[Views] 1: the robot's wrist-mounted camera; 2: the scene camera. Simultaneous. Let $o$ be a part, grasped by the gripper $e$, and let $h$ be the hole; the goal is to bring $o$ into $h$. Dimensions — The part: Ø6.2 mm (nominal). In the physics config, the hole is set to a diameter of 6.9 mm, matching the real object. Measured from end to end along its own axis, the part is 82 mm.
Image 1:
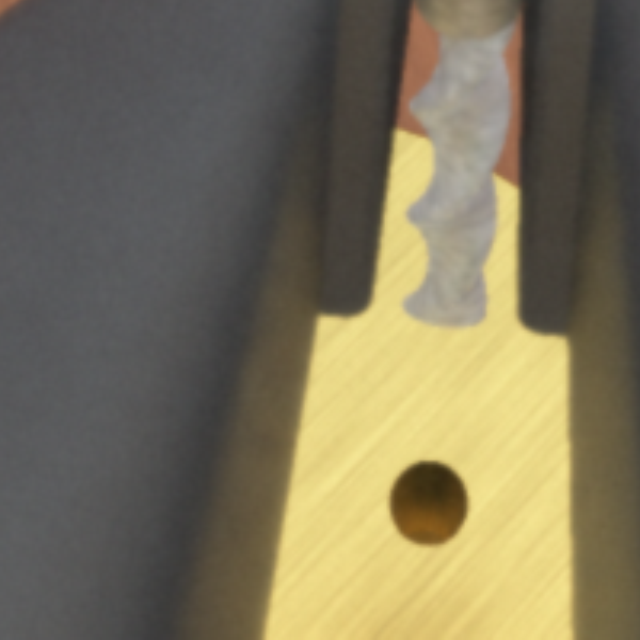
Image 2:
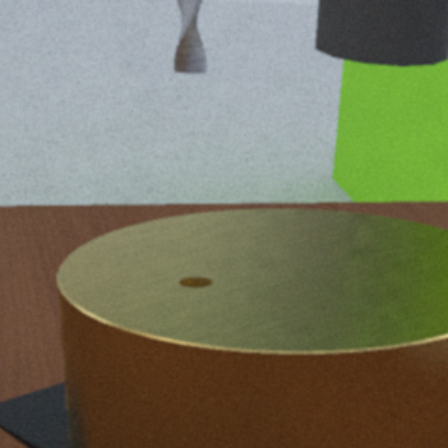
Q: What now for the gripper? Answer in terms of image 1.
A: Move the part 1 mm toward the viewer. Then slide it straight in.
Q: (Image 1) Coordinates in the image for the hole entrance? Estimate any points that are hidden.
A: [428, 502]
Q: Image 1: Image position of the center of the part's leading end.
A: [444, 308]
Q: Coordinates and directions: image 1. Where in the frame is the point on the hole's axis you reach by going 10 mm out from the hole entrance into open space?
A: [431, 465]
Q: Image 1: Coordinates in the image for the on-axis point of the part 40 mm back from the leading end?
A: [464, 39]
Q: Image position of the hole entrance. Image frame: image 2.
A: [195, 282]
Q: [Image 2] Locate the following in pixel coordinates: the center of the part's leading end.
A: [190, 72]
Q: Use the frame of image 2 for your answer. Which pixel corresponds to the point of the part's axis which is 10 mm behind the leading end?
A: [189, 15]
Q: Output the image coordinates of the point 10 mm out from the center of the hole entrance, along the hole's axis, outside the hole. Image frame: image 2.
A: [194, 233]
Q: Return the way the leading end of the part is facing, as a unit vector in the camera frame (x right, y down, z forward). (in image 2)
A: [-0.01, 0.90, 0.44]
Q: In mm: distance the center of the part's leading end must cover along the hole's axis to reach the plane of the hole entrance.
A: 41 mm
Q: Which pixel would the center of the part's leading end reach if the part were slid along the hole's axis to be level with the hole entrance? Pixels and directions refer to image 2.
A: [194, 284]
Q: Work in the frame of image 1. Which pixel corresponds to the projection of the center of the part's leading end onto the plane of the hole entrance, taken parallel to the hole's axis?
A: [430, 487]
